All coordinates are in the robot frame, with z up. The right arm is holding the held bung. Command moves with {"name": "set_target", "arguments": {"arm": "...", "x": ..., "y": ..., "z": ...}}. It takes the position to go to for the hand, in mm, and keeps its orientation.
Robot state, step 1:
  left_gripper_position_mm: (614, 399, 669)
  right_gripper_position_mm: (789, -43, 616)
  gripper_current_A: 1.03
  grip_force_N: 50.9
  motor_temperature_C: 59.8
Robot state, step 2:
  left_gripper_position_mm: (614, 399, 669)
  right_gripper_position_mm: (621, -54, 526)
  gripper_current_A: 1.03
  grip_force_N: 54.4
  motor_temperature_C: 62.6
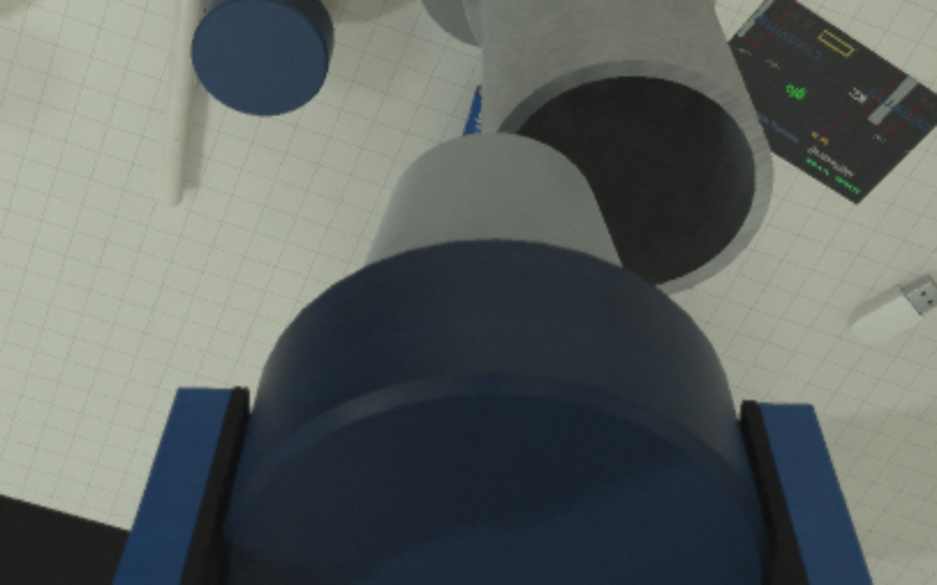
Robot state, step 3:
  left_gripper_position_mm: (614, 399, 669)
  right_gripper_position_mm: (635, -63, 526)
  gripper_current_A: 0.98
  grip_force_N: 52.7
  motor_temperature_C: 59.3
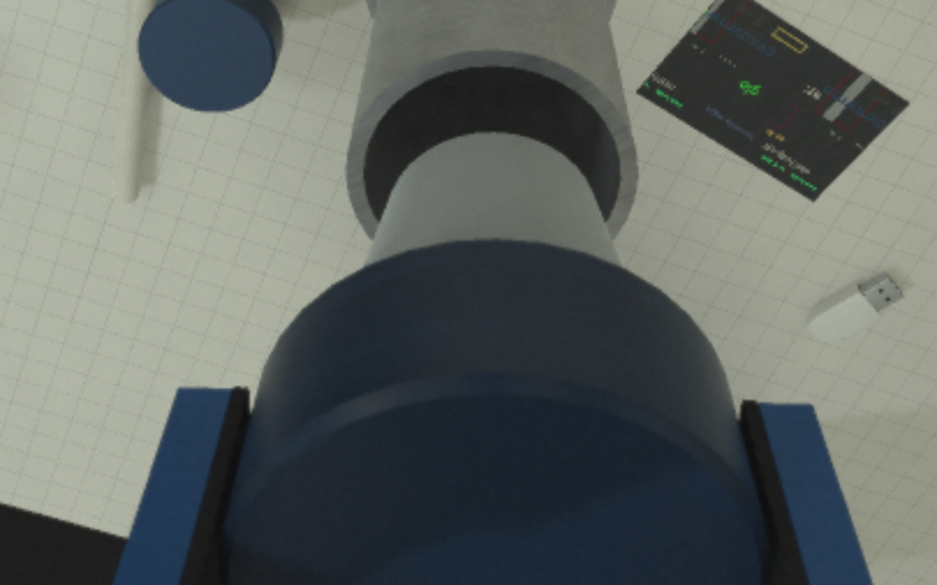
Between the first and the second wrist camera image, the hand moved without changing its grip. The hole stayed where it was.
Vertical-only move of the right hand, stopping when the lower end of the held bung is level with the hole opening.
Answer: {"name": "set_target", "arguments": {"arm": "right", "x": 635, "y": -63, "z": 517}}
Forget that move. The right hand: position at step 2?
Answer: (621, -54, 526)
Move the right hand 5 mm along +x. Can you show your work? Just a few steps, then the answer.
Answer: Now at (635, -63, 526)
Move by (5, 0, 0)
x: 635 + 5 = 640
y: -63 + 0 = -63
z: 526 + 0 = 526
=> {"name": "set_target", "arguments": {"arm": "right", "x": 640, "y": -63, "z": 526}}
